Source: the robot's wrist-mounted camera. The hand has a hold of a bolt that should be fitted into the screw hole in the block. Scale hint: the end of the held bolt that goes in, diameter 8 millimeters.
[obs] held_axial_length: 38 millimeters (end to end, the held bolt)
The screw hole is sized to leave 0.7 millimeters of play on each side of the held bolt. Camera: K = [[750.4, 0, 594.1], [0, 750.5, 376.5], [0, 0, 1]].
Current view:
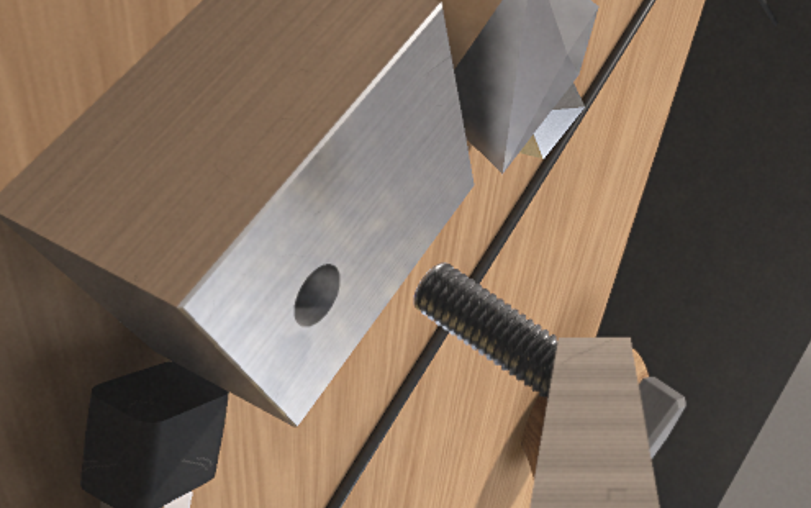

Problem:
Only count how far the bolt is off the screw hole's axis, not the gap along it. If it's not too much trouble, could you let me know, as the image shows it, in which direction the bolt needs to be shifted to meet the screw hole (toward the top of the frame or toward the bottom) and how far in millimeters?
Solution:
Toward the bottom of the frame, 8 mm

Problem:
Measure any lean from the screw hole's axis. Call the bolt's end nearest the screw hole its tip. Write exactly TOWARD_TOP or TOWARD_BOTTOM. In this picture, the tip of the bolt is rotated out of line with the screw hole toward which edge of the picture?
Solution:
TOWARD_TOP

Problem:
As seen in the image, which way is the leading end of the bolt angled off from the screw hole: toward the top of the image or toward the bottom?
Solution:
top

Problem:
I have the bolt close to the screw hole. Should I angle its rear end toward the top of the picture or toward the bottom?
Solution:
Top

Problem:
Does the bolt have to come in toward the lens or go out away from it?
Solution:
in

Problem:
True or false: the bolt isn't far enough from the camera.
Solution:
False

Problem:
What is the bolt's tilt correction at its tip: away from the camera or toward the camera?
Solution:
The tip needs 2° toward the camera.
